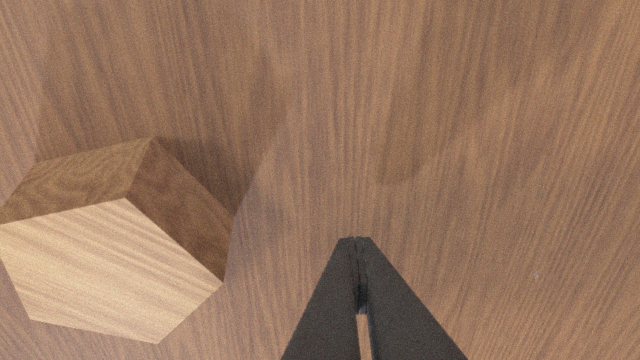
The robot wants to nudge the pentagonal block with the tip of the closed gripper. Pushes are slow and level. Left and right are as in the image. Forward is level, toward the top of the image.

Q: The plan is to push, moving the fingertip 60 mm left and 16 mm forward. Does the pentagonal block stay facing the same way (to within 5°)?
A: No.
